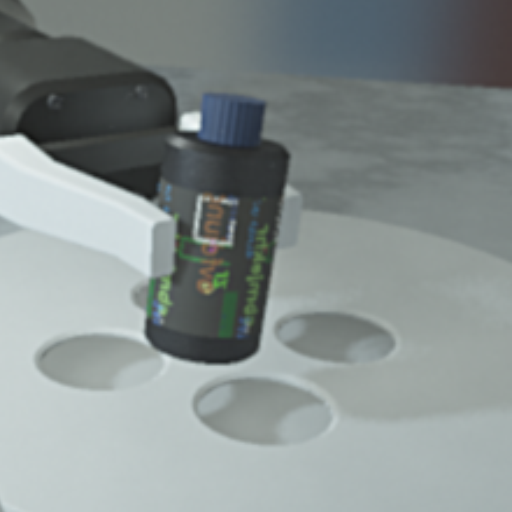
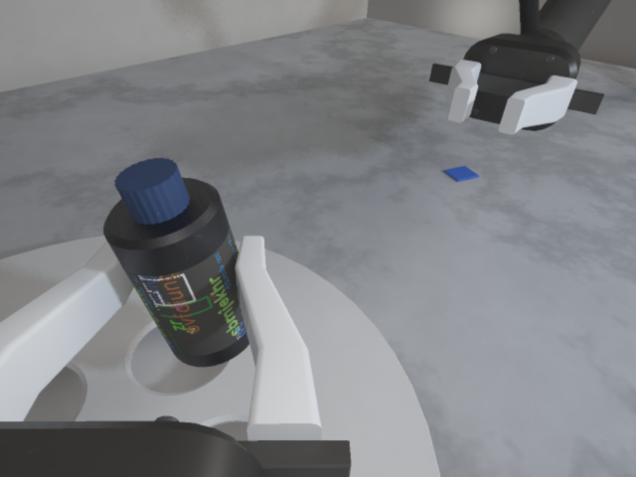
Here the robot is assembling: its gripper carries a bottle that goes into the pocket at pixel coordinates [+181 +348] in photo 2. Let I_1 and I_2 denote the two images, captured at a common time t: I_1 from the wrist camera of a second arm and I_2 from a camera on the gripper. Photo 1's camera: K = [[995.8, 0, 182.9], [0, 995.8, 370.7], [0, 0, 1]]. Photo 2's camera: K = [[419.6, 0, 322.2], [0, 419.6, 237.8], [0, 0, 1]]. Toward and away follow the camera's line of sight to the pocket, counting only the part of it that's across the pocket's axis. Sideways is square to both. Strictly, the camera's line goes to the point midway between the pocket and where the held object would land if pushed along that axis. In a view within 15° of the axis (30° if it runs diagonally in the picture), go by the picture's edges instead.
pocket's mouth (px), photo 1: [265, 406]
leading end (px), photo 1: [200, 345]
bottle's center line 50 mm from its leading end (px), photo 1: [222, 188]
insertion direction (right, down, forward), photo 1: [-0.03, 0.88, 0.48]
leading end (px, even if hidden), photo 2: [216, 330]
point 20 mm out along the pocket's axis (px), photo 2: [173, 319]
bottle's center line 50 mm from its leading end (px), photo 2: [175, 240]
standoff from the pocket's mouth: 23.6 mm
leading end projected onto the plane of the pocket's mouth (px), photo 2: [222, 365]
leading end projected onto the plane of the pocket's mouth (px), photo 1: [198, 410]
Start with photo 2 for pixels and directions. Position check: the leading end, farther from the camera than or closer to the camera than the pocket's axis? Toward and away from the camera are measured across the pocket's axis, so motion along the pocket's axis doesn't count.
closer
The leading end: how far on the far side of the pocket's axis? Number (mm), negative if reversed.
-16.1
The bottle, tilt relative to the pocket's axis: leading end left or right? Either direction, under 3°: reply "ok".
right
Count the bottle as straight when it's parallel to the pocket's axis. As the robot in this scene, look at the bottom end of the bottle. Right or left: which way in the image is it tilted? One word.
right
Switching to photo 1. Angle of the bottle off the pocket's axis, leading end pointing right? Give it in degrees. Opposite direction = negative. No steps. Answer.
-5
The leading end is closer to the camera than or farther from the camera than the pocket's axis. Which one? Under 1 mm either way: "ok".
closer
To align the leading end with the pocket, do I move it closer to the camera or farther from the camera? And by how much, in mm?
farther, 5.4 mm
